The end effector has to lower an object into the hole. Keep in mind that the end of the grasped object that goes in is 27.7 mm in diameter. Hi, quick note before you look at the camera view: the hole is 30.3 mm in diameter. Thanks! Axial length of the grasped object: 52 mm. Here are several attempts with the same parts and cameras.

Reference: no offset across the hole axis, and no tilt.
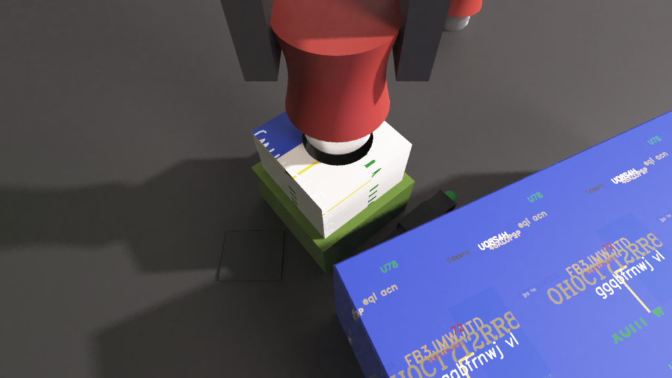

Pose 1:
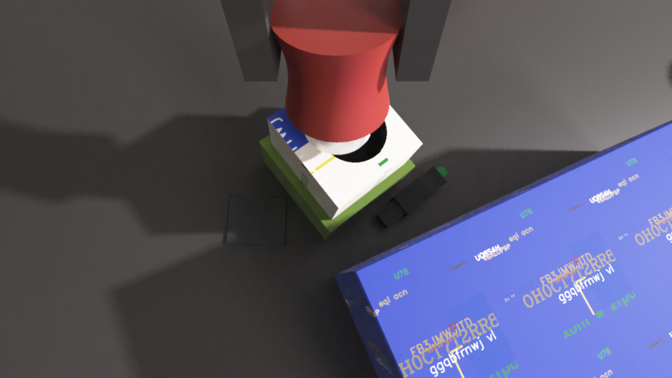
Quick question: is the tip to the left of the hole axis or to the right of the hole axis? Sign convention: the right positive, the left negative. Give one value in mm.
-6.4
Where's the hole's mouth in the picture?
(353, 129)
